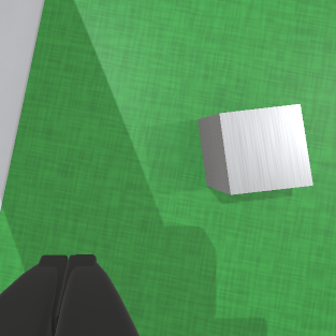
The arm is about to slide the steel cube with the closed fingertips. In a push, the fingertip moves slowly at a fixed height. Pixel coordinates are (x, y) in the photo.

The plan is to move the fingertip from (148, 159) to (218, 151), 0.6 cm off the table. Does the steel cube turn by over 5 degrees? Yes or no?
No
